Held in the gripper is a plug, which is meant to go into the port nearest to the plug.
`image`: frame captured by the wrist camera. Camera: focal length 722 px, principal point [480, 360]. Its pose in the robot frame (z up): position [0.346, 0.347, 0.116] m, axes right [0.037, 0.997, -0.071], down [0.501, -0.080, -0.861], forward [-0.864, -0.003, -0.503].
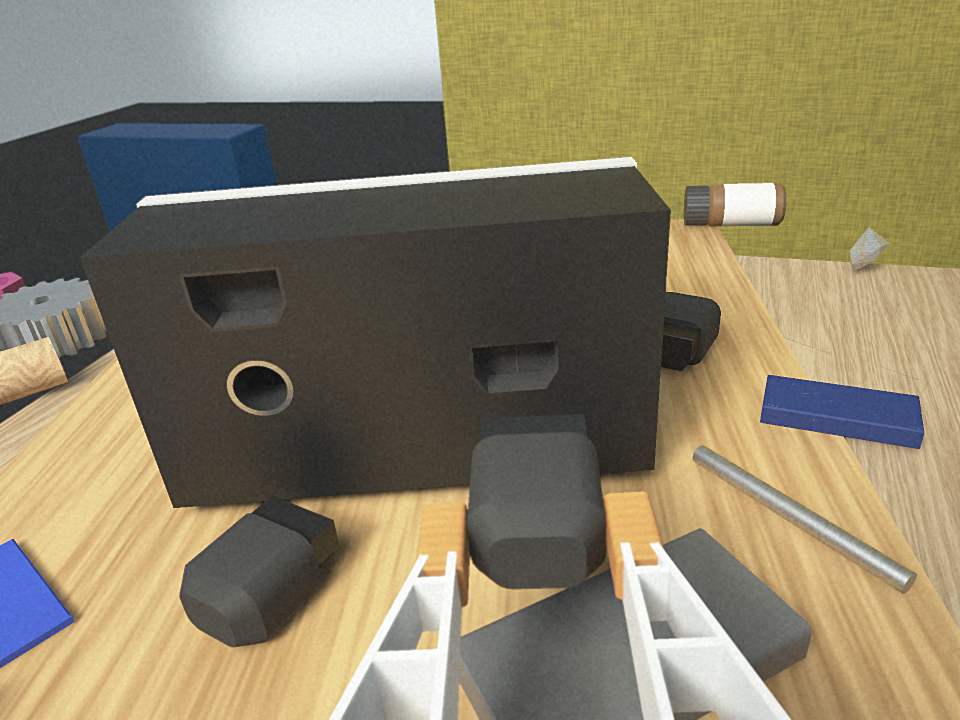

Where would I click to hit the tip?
[533, 441]
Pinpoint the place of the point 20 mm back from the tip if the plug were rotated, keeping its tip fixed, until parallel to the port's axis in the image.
[543, 498]
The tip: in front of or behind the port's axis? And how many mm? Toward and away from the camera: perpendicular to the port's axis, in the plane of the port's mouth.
4.0 mm in front
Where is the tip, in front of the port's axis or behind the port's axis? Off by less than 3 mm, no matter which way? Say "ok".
in front
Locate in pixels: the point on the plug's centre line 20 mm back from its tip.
[535, 500]
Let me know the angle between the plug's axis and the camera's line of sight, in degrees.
38
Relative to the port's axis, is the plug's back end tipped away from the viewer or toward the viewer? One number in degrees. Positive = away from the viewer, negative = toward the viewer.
1
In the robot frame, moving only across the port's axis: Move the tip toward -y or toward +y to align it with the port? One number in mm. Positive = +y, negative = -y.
-1.1
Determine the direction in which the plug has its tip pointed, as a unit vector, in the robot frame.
[-1.00, 0.08, 0.02]
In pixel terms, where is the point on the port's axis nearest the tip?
[529, 455]
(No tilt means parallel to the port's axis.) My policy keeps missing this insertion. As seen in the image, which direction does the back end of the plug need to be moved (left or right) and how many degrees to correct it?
Right, 5 degrees
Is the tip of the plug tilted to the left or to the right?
The tip is tilted to the right.
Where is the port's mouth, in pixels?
[516, 368]
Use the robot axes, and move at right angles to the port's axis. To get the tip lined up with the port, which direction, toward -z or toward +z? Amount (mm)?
4.1 mm -z
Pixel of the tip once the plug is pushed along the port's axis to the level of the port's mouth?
[519, 355]
